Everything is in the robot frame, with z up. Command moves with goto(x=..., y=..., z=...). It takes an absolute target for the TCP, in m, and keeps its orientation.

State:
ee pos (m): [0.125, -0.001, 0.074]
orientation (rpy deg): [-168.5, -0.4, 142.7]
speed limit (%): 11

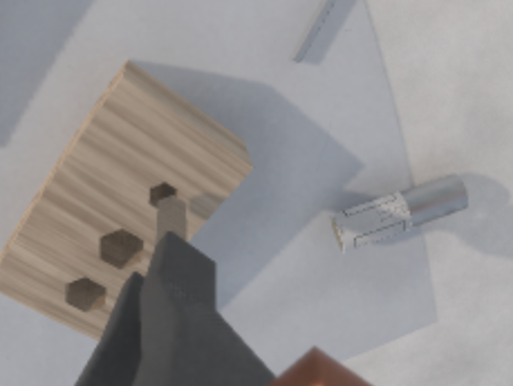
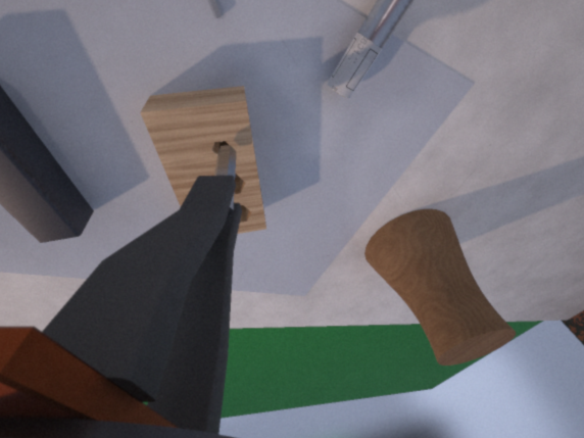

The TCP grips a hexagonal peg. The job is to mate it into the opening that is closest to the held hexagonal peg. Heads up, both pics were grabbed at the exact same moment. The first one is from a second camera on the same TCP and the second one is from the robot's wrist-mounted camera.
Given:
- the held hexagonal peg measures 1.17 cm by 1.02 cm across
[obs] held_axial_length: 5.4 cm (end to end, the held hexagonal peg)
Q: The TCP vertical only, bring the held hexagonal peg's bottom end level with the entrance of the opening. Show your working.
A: Now at [0.125, -0.001, 0.074]
Move by [0.000, 0.000, -0.006]
x: 0.125 + 0.000 = 0.125
y: -0.001 + 0.000 = -0.001
z: 0.074 - 0.006 = 0.068
Answer: goto(x=0.125, y=-0.001, z=0.068)
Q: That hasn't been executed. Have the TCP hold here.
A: goto(x=0.125, y=-0.001, z=0.074)
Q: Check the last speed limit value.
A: 11%
